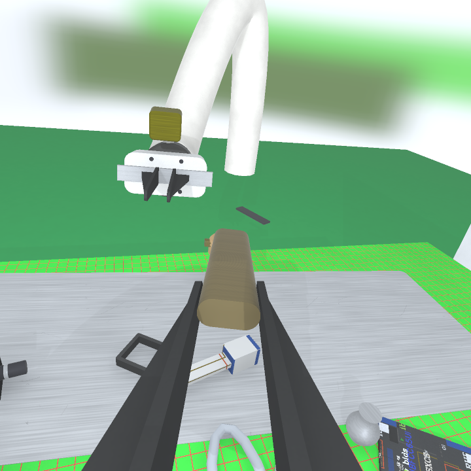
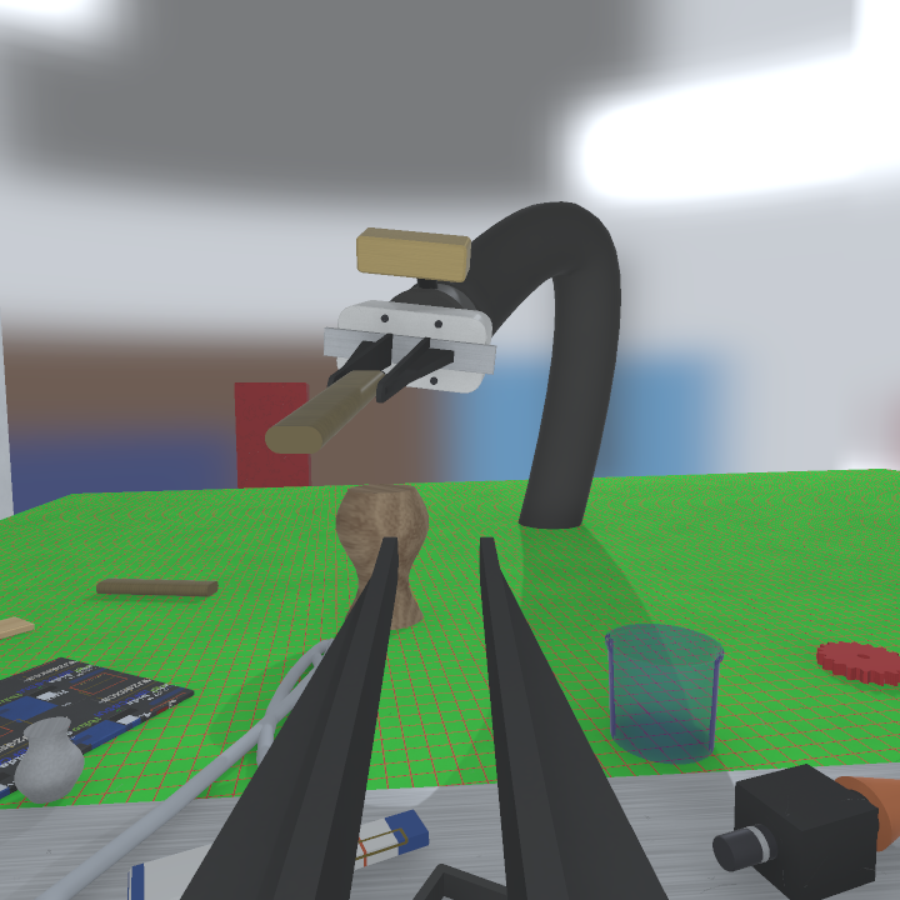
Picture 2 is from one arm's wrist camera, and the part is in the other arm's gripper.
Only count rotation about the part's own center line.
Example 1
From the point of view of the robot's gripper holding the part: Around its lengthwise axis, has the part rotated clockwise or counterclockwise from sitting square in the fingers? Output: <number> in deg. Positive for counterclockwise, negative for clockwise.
-7

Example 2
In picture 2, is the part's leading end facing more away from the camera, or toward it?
toward

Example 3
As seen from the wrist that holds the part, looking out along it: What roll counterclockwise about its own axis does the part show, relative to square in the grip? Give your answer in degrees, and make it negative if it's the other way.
-7

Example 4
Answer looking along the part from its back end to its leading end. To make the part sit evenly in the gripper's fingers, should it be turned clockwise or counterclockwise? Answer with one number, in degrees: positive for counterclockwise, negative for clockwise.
7

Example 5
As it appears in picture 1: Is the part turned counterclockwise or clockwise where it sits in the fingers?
clockwise

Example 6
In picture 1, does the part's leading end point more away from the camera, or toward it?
away
